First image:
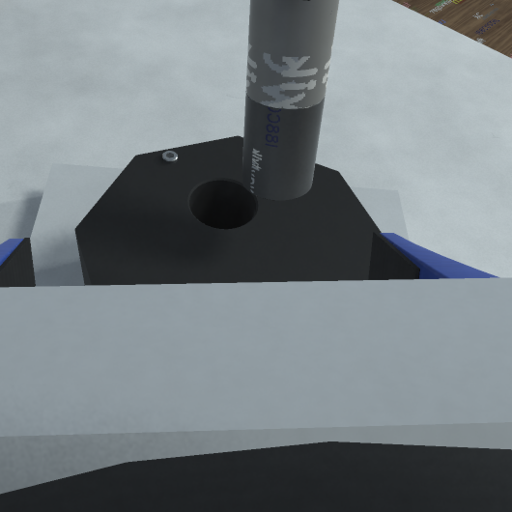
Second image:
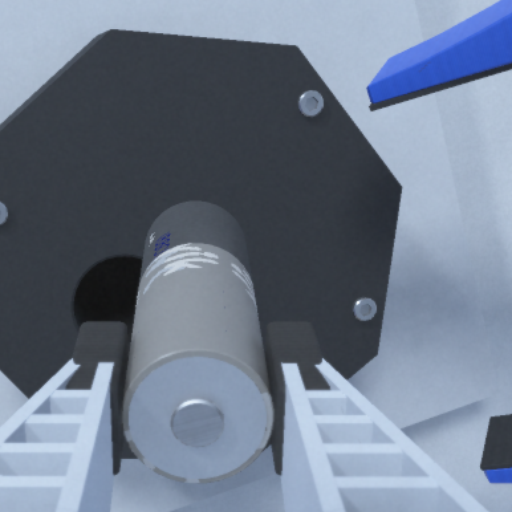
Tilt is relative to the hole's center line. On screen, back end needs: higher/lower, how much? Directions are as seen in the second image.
Higher, 7.4°
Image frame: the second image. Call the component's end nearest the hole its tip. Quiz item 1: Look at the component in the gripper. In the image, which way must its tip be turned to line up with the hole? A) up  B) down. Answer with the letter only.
B
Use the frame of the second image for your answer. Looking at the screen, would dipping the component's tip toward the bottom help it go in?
Yes
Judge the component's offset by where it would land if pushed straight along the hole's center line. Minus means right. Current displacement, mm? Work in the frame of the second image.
-11 mm
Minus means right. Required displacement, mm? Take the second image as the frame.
11 mm
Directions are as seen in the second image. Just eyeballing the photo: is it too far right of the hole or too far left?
It's too far right.
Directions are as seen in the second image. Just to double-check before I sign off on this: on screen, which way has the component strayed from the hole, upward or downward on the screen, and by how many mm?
Upward, 16 mm
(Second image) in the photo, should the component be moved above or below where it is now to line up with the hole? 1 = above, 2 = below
2
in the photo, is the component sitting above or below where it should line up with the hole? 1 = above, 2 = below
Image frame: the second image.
1
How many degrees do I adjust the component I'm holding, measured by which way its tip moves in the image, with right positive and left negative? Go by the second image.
-8.7°
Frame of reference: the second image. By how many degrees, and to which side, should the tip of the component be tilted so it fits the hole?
8.7° to the left
